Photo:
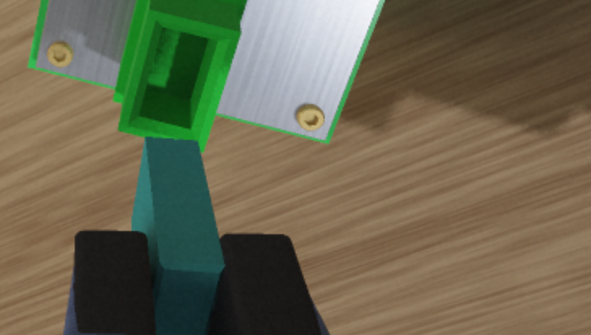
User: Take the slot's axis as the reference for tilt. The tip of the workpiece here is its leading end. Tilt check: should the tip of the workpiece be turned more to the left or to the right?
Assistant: right
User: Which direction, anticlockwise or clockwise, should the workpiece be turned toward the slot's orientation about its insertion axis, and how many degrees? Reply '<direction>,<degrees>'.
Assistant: clockwise,6
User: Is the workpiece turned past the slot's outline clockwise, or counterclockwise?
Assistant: counterclockwise
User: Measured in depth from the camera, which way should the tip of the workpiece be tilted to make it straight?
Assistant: Away from the camera
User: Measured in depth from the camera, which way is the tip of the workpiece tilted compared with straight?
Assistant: Toward the camera
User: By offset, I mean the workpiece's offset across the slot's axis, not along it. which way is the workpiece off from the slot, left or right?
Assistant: left
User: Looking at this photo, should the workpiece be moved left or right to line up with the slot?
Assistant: It should be moved right.
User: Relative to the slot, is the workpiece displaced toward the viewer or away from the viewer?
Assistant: Away from the viewer
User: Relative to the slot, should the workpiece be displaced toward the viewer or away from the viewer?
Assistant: Toward the viewer
